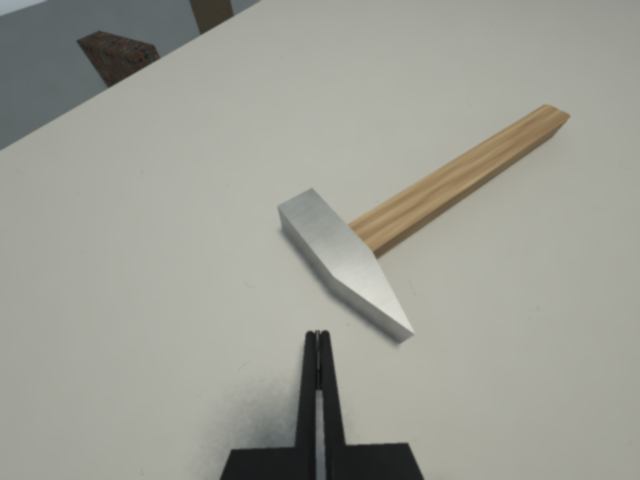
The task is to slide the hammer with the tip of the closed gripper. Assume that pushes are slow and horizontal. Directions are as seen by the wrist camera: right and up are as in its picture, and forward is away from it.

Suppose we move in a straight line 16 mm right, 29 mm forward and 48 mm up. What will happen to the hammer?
It slides along with almost no turn.
